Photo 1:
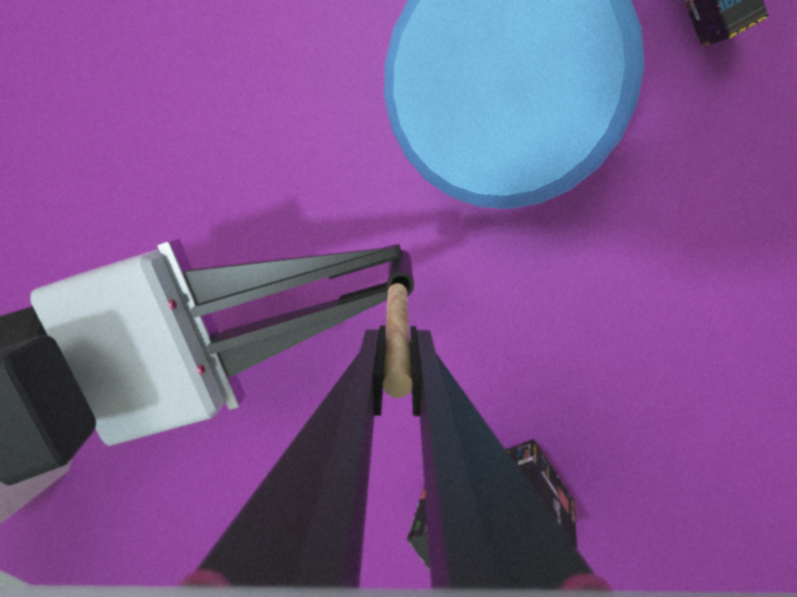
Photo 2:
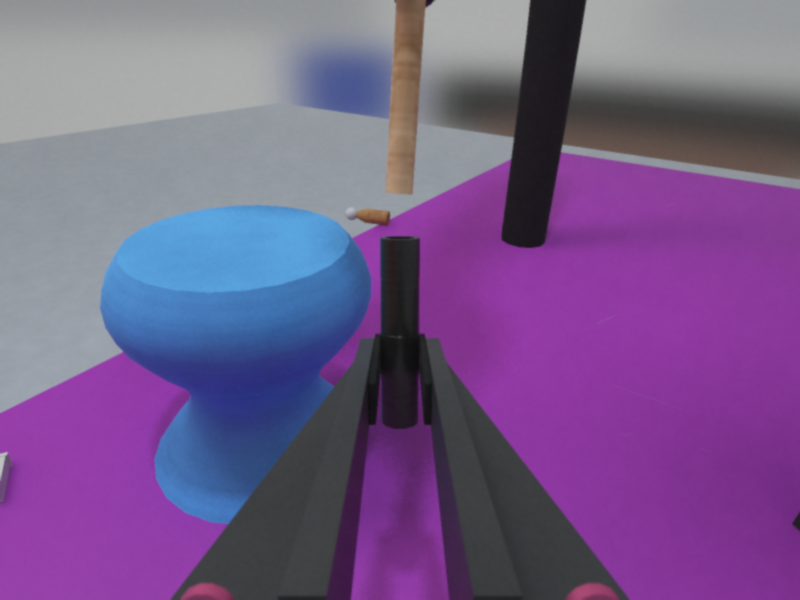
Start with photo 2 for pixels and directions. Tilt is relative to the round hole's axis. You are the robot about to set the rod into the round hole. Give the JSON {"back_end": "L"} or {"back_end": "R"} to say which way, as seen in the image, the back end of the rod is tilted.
{"back_end": "R"}
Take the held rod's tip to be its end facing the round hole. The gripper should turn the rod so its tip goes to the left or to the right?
So the tip goes to the right.
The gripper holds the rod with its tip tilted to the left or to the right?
The tip is tilted to the left.
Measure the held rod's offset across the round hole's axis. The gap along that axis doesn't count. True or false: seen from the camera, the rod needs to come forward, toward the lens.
False
